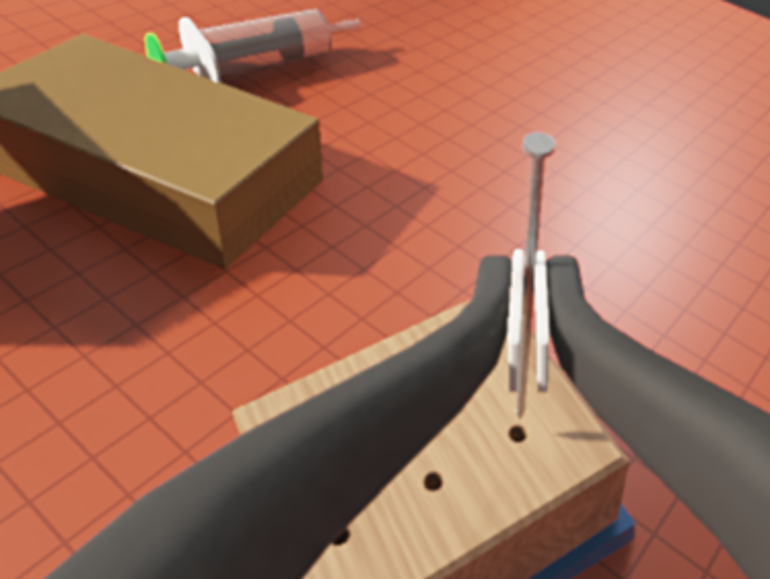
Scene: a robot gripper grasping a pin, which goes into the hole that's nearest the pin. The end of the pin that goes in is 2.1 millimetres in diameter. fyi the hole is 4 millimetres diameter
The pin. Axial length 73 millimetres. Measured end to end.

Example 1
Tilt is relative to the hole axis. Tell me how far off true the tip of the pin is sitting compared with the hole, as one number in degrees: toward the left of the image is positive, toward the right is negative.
2°
